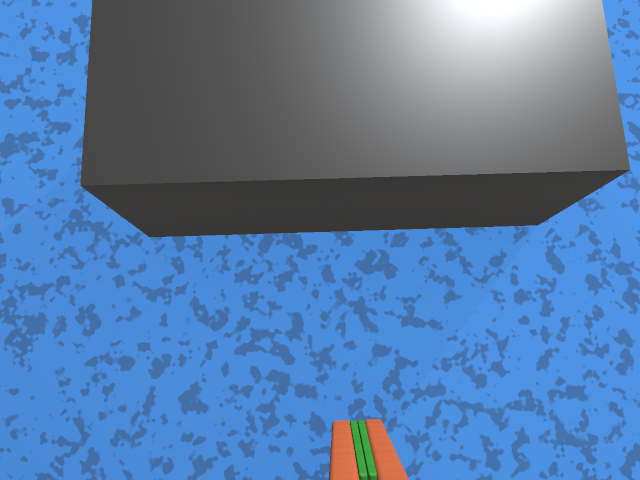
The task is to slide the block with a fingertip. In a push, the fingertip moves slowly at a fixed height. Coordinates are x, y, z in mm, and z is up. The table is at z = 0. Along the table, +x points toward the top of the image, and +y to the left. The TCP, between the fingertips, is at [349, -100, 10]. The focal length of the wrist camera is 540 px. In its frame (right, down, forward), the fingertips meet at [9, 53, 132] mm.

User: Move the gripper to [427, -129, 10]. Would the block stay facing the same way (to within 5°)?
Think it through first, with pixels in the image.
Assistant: The push goes from [357, 457] to [455, 160].
In the image, it goes mostly up.
The center of mass is at [346, 124]. Projected to the push's height, it's at [343, 144].
The push's line passes right of the center of mass.
Pushing up, right of the center of mass, turns it counterclockwise.
Answer: No.
